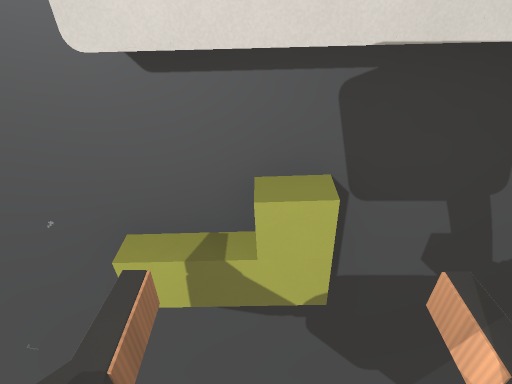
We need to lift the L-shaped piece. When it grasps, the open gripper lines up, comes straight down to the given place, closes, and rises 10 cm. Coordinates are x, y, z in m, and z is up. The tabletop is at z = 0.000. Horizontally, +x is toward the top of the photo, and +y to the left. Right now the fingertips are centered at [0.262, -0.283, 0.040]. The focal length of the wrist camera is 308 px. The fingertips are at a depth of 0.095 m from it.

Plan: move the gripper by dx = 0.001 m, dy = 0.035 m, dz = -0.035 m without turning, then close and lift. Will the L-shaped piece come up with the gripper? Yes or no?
No
